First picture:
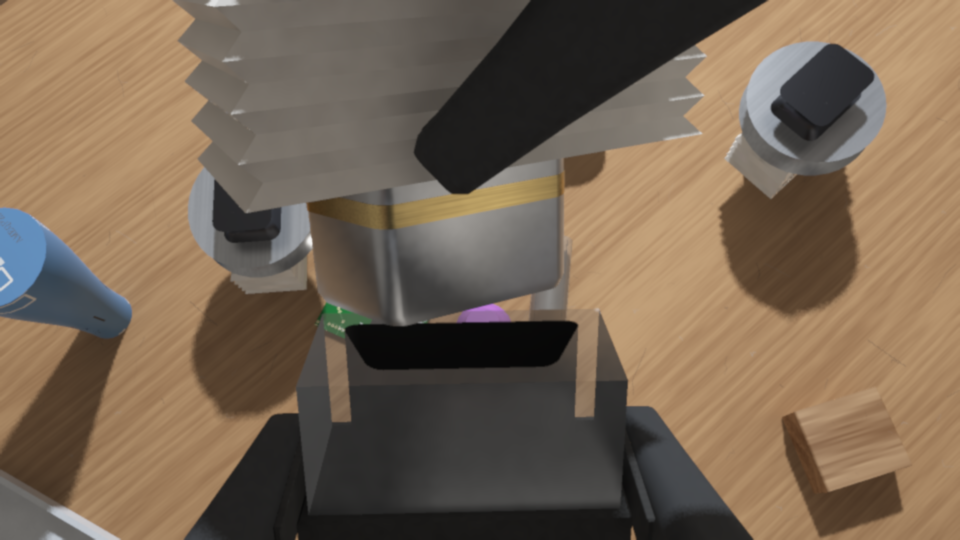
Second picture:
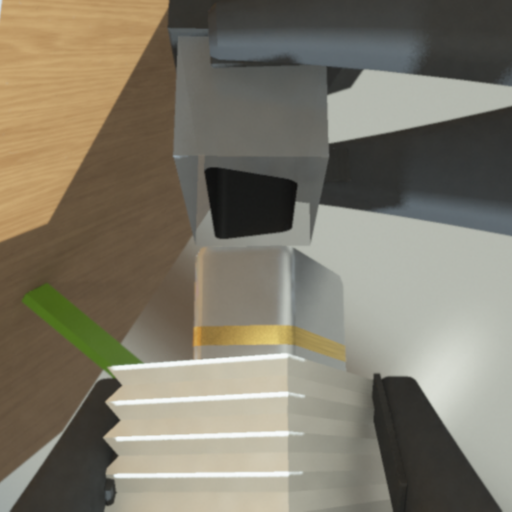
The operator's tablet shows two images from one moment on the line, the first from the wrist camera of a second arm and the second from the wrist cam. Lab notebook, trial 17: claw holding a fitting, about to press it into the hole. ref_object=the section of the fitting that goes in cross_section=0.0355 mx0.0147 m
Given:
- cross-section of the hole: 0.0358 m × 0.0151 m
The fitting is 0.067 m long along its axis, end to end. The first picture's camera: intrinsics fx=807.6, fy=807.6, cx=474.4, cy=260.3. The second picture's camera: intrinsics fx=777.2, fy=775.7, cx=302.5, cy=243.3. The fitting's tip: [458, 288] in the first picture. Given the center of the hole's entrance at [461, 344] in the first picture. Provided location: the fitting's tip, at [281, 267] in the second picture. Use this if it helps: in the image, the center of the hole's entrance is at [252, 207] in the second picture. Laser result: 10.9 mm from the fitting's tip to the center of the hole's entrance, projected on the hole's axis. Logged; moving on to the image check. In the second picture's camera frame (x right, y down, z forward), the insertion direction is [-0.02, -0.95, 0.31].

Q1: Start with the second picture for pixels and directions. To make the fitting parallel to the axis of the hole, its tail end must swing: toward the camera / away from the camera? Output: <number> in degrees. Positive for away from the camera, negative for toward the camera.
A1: -2

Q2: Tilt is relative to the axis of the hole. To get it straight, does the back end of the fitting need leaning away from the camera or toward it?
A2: Toward the camera

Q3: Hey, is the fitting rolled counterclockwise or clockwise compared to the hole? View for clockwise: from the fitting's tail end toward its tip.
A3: counterclockwise
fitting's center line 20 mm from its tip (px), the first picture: [450, 143]
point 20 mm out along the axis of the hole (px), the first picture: [459, 213]
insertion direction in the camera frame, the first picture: [0.01, 0.94, 0.35]
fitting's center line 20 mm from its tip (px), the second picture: [282, 383]
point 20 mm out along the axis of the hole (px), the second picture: [251, 318]
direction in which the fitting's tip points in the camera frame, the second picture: [-0.01, -0.96, 0.28]
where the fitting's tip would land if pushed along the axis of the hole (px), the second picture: [280, 208]
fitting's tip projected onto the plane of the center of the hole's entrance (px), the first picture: [460, 360]
